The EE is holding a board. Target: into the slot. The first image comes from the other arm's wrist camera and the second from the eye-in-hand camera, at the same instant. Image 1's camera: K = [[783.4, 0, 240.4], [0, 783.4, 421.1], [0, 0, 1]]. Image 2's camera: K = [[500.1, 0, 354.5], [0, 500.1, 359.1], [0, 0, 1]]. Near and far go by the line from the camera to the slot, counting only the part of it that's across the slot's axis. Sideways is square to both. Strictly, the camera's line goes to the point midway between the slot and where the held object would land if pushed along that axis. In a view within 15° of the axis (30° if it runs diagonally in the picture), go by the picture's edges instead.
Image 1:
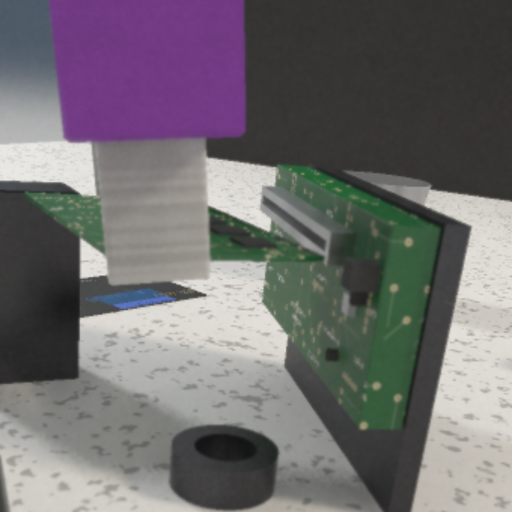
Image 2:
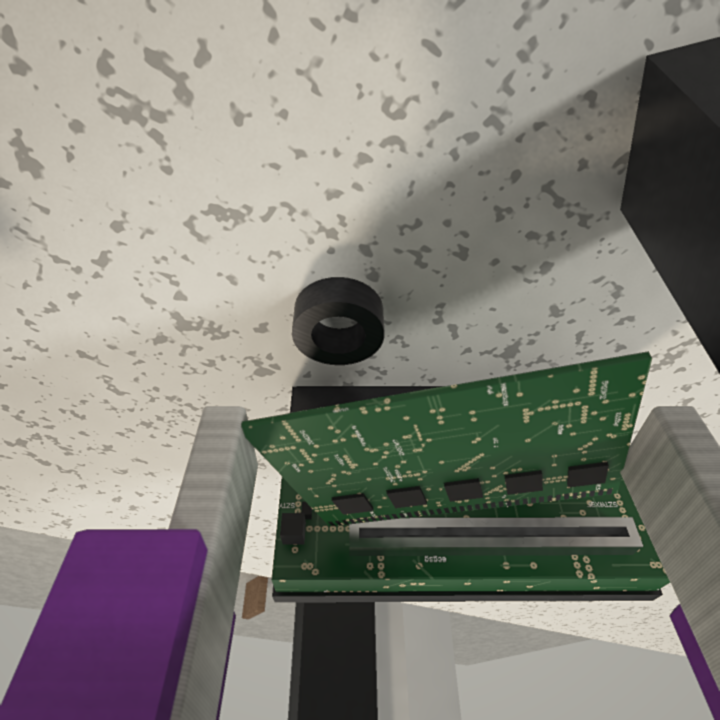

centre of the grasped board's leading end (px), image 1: [253, 227]
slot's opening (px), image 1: [289, 219]
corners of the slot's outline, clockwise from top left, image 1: [263, 194], [326, 240], [324, 251], [262, 203]
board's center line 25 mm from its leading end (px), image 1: [174, 224]
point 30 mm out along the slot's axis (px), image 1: [191, 212]
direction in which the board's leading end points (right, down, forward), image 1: [0.88, -0.09, 0.47]
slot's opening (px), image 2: [493, 532]
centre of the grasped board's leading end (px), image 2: [463, 508]
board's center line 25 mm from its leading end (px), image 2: [450, 467]
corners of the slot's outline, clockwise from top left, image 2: [360, 527], [625, 526], [628, 536], [360, 537]
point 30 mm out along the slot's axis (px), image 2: [520, 484]
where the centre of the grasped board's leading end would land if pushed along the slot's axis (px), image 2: [456, 528]
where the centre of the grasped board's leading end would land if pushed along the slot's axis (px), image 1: [297, 230]
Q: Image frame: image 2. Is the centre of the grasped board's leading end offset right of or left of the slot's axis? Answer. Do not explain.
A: left
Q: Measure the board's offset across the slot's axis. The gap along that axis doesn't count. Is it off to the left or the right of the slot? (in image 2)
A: left
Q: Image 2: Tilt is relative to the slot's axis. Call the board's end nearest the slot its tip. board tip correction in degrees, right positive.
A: -13
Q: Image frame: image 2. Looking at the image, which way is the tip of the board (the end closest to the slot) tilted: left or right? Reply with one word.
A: right
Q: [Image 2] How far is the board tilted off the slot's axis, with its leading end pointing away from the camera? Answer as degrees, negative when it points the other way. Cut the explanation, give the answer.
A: 10
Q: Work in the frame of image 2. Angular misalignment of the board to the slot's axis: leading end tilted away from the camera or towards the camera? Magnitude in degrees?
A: 10 deg away
